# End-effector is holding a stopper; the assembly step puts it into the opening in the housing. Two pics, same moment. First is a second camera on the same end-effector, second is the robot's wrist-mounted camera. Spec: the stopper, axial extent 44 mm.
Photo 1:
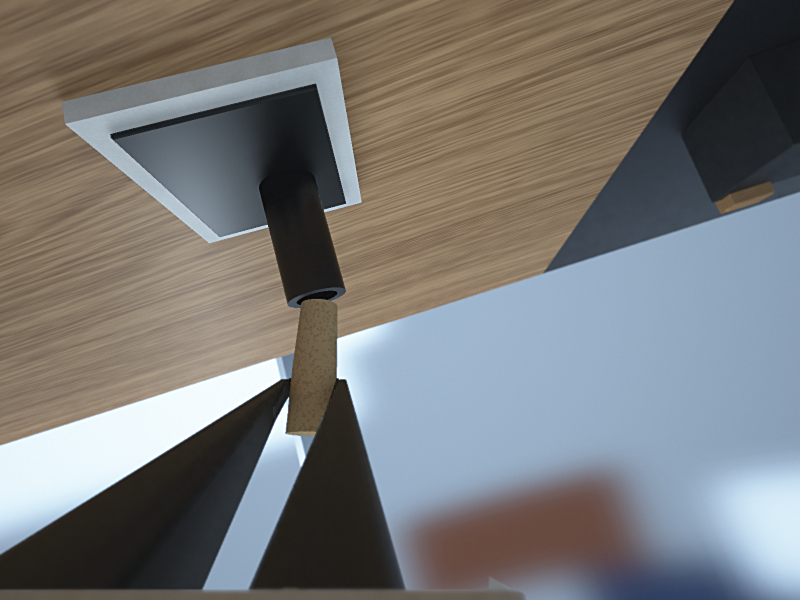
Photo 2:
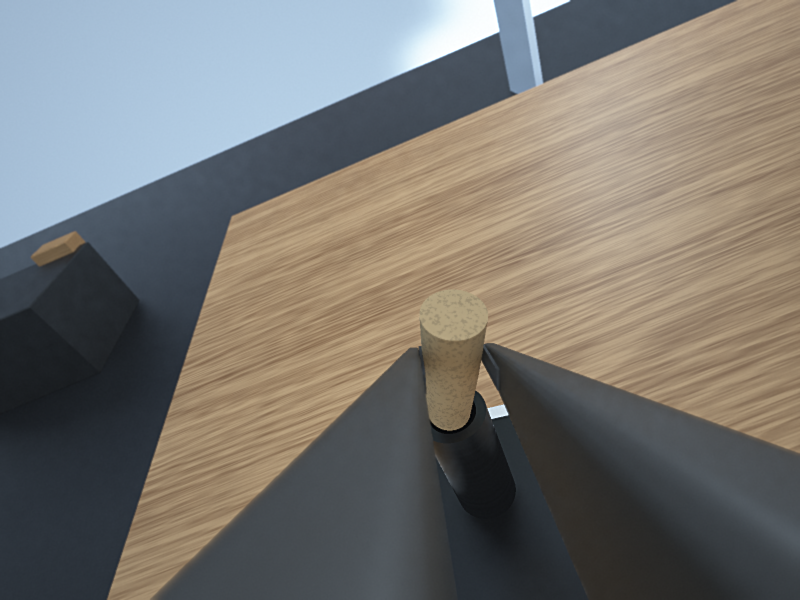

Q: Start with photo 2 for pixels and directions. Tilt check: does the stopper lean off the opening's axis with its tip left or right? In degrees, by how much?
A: Left, 13°
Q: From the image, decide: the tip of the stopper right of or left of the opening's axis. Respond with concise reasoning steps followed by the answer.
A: Tip at (448, 410), opening at (452, 412)
Gap along the axis ≈ 3.3 mm
Pushed straight in, it lands at (451, 417)
Its miss has a component of 2.1 px left
Scale that way ≈ 3.23 px/mm
Offset = 2.1 / 3.23 = 0.7 mm
Final answer: Left
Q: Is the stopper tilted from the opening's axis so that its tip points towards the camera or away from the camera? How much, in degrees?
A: Away, 14°
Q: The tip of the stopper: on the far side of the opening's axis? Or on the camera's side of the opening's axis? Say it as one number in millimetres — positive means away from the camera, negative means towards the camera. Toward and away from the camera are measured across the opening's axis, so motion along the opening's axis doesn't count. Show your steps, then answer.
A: Photo 2: tip at (448, 410), opening at (452, 412)
Photo 1: tip at (319, 305), opening at (317, 298)
Let g be the gap along the axis, d the offset away from photo 2's camera, and s the offset to the right in photo 2
s ≈ -0.6 mm
In photo 2 it looks 0.9 mm out along the axis: 0.64 g + 0.77 d = 0.9
In photo 1 it looks 2.8 mm out along the axis: 0.97 g + 0.23 d + 0.08 s = 2.8
Solving: g = 3.3 mm, d = -1.6 mm
Final answer: -1.6
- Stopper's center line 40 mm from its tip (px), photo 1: (311, 420)
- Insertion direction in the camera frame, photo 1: [-0.28, -0.94, 0.20]
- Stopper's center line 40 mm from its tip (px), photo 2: (452, 326)
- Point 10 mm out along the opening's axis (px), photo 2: (442, 392)
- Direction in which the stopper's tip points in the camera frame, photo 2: [0.05, 0.69, 0.73]
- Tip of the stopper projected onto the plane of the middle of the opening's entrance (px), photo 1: (317, 296)
